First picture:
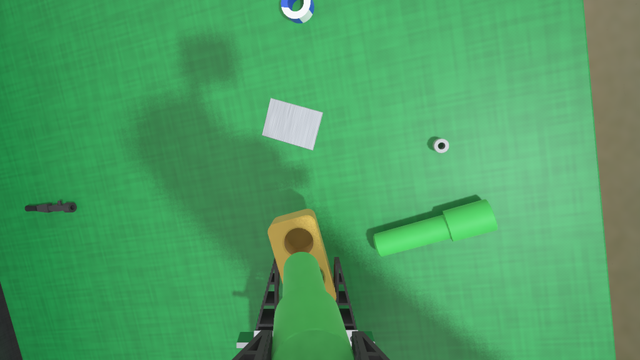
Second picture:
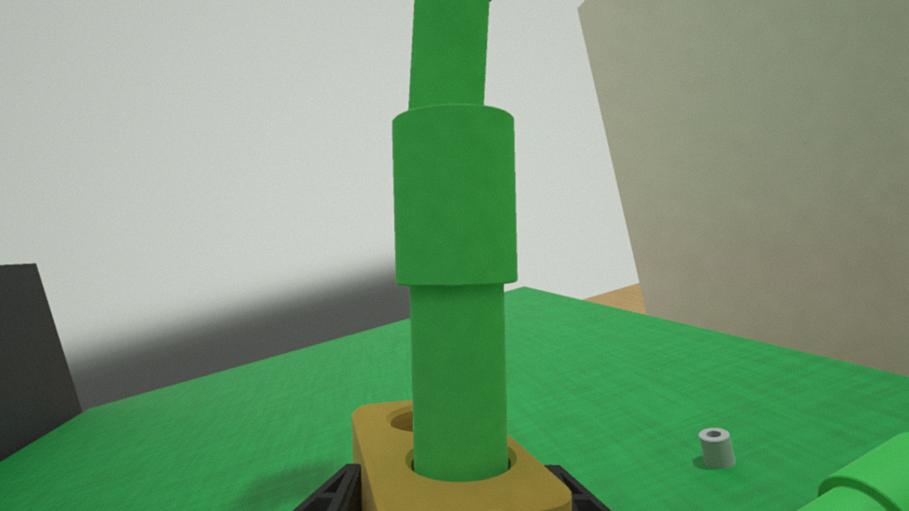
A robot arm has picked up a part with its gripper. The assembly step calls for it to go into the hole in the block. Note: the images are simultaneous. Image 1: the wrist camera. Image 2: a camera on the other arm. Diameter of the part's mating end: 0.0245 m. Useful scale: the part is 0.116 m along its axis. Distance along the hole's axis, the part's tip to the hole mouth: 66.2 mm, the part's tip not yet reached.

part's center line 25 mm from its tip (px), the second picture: [444, 136]
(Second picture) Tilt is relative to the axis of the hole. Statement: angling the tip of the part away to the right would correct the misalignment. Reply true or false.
true
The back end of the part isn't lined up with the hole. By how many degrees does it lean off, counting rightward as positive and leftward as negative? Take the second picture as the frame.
+4°
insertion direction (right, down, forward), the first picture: [-0.01, -0.09, 1.00]
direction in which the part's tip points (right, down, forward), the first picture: [-0.08, -0.08, 0.99]
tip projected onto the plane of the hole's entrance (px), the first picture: [304, 242]
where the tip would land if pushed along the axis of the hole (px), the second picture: [445, 416]
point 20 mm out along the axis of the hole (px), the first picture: [297, 249]
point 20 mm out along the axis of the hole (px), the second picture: [428, 355]
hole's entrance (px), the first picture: [298, 242]
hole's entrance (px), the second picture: [430, 416]
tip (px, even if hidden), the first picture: [301, 268]
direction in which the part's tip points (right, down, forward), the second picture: [-0.05, 1.00, 0.00]
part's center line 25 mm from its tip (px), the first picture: [302, 281]
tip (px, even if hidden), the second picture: [440, 213]
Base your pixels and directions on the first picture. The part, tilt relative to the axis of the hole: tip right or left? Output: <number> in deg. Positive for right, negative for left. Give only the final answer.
-4
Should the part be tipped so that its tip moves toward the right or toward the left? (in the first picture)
Its tip should move toward the right.
